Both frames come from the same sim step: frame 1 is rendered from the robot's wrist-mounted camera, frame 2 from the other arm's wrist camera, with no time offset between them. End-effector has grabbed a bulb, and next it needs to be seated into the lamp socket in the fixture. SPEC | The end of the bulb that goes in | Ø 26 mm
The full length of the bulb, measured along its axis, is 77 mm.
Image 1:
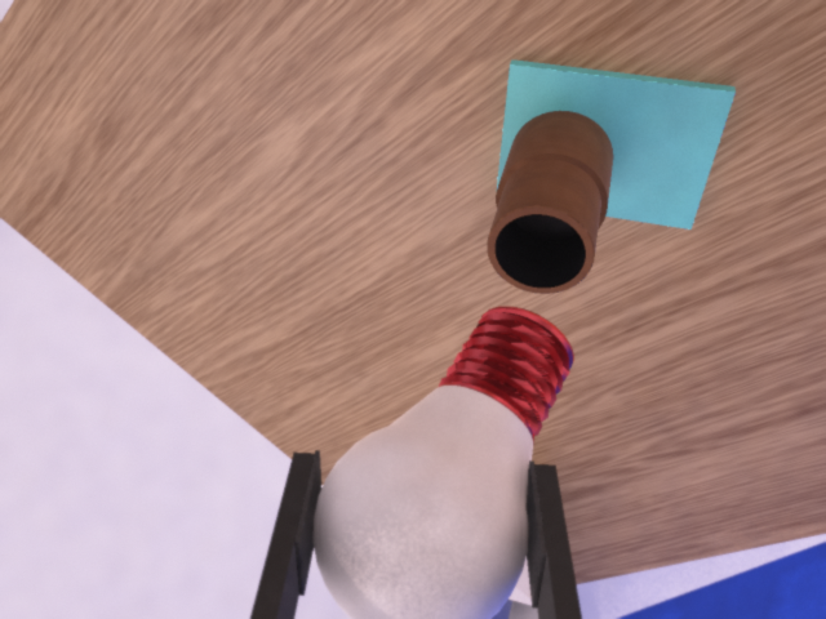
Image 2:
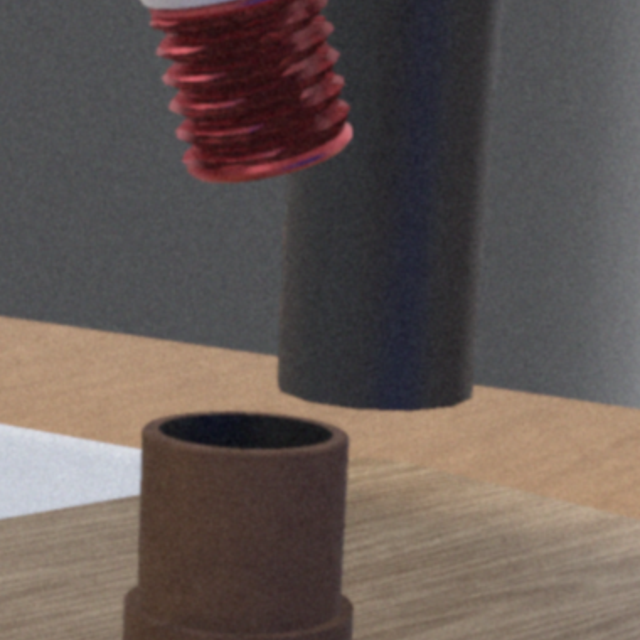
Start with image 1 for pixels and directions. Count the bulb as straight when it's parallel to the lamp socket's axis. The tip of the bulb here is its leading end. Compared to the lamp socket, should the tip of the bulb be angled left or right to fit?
Left.
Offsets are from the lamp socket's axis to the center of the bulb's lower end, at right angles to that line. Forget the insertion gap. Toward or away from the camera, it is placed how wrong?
Too much toward the camera
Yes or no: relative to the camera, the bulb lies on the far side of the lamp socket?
No
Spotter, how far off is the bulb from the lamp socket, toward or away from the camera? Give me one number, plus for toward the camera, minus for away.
+3.3 mm
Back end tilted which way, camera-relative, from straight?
Away from the camera.
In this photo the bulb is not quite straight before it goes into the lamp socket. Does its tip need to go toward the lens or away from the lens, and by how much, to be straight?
Away from the lens, 13°
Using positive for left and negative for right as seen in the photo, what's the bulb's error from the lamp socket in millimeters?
-1.8 mm
